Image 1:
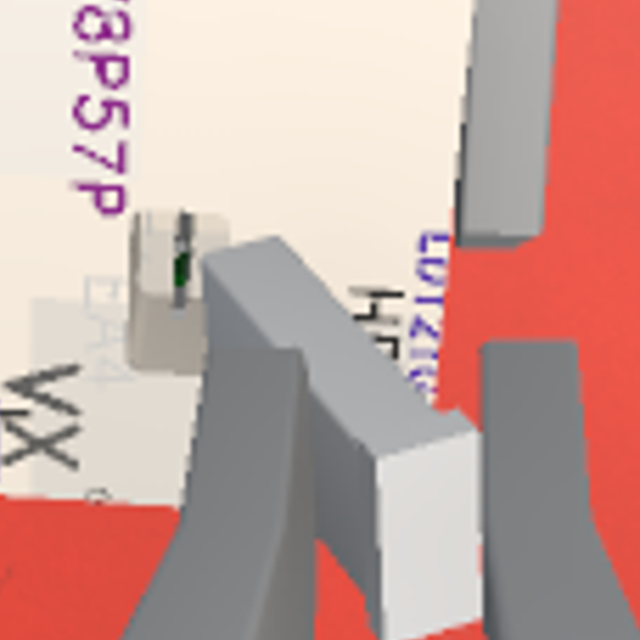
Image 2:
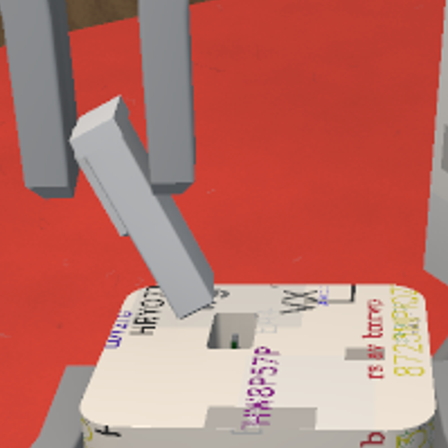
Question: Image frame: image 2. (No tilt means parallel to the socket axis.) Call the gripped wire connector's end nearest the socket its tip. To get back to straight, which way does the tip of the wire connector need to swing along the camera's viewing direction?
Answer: Away from the camera

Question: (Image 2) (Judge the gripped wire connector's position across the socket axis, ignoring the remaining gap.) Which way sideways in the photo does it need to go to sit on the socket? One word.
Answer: right

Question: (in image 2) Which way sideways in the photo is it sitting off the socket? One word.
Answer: left

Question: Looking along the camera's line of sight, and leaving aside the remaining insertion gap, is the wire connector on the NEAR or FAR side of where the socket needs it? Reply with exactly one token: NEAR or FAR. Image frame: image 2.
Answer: NEAR

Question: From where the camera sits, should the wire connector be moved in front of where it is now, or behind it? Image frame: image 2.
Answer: behind

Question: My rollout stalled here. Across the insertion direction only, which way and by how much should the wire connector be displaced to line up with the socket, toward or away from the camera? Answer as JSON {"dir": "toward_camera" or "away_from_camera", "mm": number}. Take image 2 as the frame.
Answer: {"dir": "away_from_camera", "mm": 0.9}

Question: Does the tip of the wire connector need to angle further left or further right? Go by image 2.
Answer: Further left

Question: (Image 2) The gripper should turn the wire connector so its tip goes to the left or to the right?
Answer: So the tip goes to the left.

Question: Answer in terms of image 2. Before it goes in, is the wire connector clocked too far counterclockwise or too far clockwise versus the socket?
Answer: counterclockwise

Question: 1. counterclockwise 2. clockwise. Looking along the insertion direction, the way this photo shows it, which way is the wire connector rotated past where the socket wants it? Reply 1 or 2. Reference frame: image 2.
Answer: 1

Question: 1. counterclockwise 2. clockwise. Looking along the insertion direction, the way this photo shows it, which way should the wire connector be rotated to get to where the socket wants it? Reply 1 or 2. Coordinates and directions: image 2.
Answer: 2
